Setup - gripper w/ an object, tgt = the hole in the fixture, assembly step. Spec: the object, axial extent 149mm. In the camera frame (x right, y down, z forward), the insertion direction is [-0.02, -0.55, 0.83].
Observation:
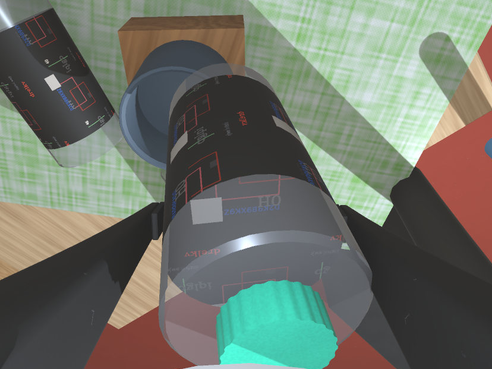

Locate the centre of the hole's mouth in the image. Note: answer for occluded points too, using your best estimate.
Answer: (178, 124)

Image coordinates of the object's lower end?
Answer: (224, 115)

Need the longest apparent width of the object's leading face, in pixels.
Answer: 102 px

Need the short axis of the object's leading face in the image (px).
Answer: 93 px

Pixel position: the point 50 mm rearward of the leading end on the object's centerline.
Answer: (235, 160)

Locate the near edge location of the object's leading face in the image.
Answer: (234, 66)

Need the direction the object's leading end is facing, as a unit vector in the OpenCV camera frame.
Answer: [-0.14, -0.54, 0.83]

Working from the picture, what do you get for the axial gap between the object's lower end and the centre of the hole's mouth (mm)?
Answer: 19.4 mm

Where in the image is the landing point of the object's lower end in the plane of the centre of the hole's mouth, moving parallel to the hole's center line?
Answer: (225, 102)

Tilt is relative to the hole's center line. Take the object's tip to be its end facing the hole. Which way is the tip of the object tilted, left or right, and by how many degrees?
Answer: Left, 6 degrees

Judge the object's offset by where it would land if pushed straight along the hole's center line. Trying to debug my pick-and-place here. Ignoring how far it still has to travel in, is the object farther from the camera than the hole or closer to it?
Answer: Closer

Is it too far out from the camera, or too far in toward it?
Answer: Too far in toward the camera, 20.8 mm.

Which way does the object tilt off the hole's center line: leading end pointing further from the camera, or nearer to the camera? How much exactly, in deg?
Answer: further, 2 degrees
